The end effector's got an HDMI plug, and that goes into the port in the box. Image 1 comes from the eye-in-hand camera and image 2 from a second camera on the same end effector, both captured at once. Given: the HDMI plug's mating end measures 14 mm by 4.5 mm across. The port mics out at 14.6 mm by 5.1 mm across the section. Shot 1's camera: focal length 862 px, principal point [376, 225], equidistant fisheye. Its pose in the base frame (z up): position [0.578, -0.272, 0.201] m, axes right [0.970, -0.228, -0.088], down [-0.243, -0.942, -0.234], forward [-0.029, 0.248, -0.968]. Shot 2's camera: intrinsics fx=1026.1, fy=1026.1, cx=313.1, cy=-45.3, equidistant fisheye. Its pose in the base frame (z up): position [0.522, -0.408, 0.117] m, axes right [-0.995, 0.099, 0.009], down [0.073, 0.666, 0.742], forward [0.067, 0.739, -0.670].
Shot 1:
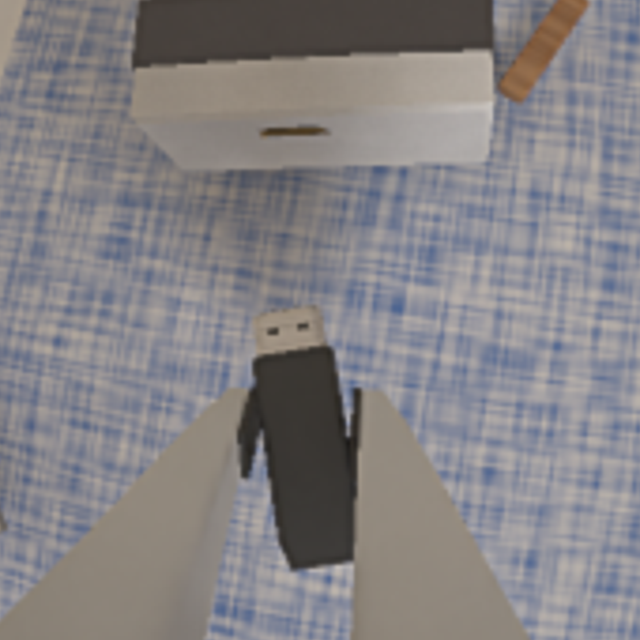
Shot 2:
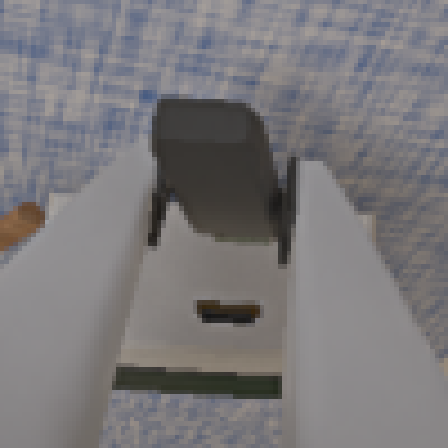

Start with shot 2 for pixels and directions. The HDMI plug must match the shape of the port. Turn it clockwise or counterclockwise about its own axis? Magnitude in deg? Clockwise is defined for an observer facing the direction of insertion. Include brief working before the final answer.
Across its tip, its midline runs from [206, 229] to [282, 235]
Matched to the port, that would run from [206, 232] to [282, 231]
So it's rolled about 5° clockwise
Answer: counterclockwise, 5°
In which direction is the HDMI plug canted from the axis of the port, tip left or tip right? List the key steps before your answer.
Tip at [244, 232]
50 mm back along its center line: [201, 122]
If it were straight, that would be at [271, 76]
The difference has a component of 60.2 px left
At about 7.12 px/mm, that's 60.2 / 7.12 = 8.5 mm
Its tail end leans asin(8.5 / 50) = 10° that way, so its tip points right
Answer: right
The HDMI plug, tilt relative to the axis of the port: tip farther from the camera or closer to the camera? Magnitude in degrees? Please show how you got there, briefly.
Tip at [244, 232]
50 mm back along its center line: [201, 122]
If it were straight, that would be at [271, 76]
The difference has a component of 51.3 px closer to the camera
At about 5.88 px/mm, that's 51.3 / 5.88 = 8.7 mm
Its tail end leans asin(8.7 / 50) = 10° that way, so its tip points farther from the camera
Answer: farther, 10°
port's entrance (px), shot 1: [293, 131]
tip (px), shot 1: [286, 312]
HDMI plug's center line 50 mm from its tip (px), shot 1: [326, 561]
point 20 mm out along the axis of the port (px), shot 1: [290, 223]
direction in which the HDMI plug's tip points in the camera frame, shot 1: [-0.18, -0.90, 0.39]
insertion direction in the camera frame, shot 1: [0.00, -0.97, 0.23]
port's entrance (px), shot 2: [228, 312]
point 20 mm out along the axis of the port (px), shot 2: [234, 275]
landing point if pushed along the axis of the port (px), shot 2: [231, 310]
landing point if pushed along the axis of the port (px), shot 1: [290, 132]
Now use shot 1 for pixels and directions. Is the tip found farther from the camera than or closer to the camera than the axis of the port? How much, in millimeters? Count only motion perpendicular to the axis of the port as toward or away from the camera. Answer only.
farther, 0.8 mm
